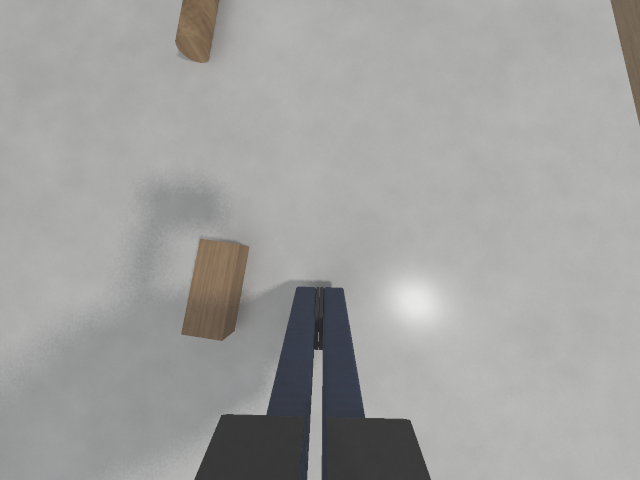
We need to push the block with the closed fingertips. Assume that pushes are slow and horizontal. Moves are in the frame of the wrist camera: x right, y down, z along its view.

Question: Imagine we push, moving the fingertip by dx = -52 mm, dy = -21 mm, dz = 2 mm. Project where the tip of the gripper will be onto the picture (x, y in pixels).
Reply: (229, 263)

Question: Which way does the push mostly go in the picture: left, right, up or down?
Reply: left

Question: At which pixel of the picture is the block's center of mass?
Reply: (218, 286)

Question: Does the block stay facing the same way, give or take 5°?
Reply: No
